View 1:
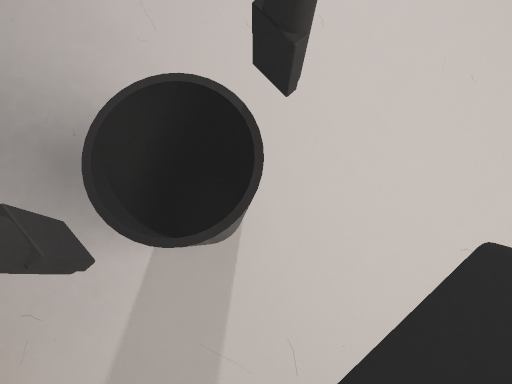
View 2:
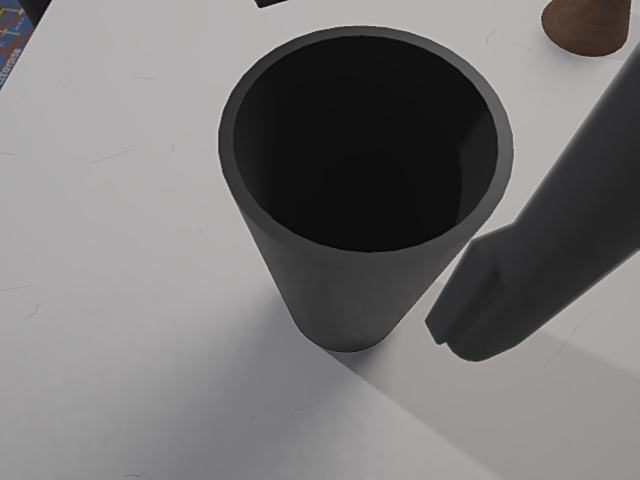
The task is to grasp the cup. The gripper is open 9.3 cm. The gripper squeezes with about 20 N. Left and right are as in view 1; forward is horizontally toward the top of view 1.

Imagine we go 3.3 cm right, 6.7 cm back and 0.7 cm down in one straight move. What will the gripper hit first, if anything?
Nothing
